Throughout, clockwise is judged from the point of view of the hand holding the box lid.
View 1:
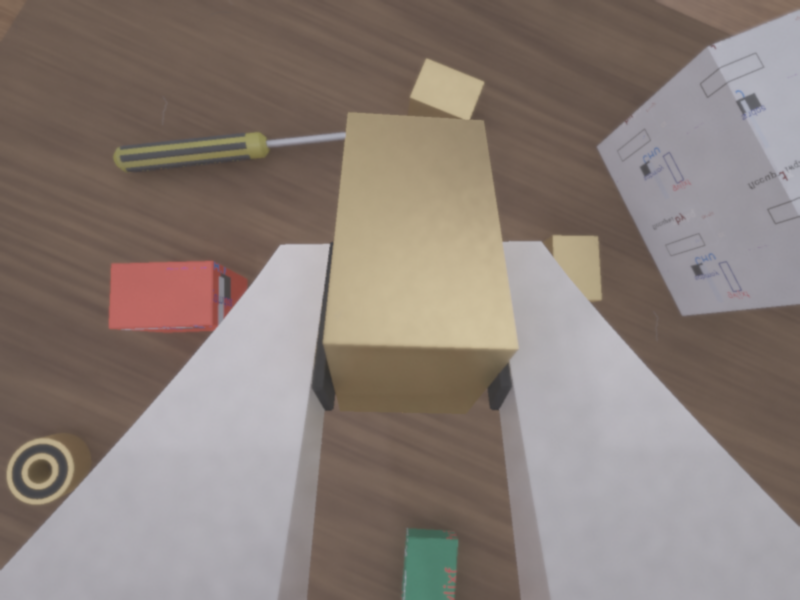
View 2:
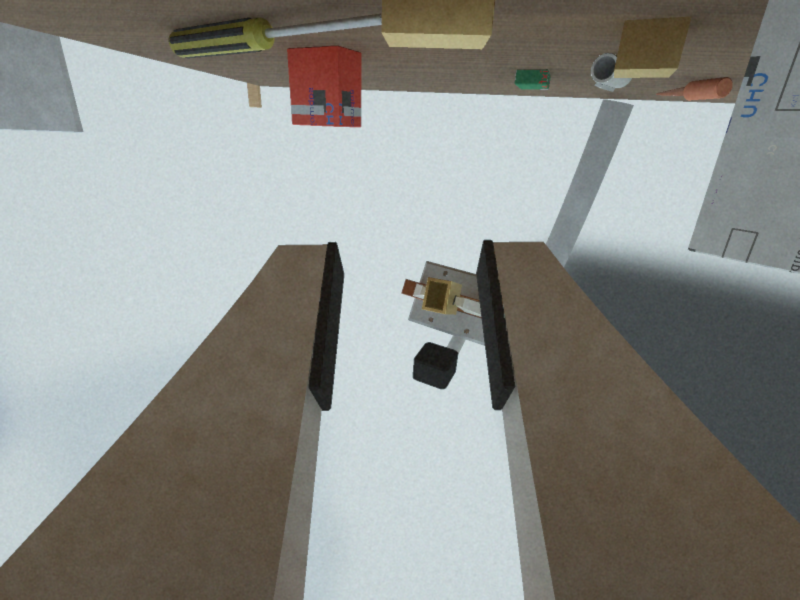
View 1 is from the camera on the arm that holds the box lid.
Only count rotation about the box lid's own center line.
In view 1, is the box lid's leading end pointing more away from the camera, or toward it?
away

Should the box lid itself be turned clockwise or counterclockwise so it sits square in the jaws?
counterclockwise

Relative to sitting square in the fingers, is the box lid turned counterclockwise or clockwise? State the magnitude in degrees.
5.2 deg clockwise
